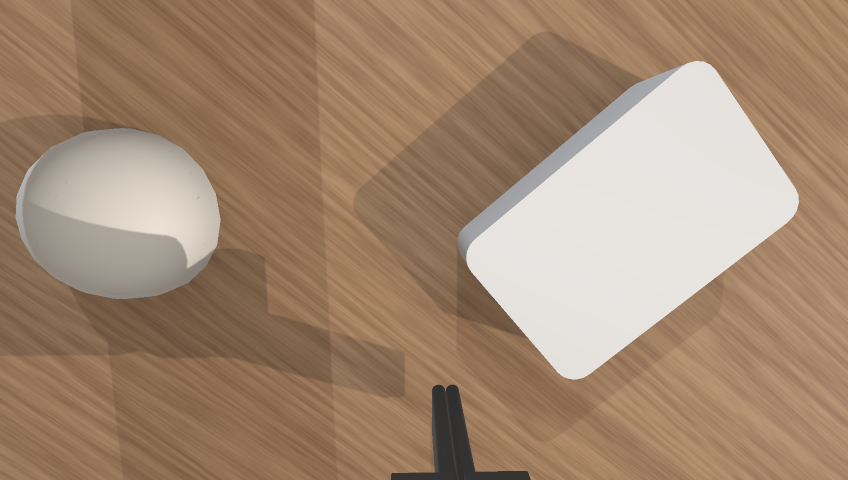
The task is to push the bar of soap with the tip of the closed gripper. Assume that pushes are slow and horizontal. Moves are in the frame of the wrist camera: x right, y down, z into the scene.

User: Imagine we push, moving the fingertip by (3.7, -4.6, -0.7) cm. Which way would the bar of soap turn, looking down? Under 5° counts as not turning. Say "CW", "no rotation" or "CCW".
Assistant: no rotation
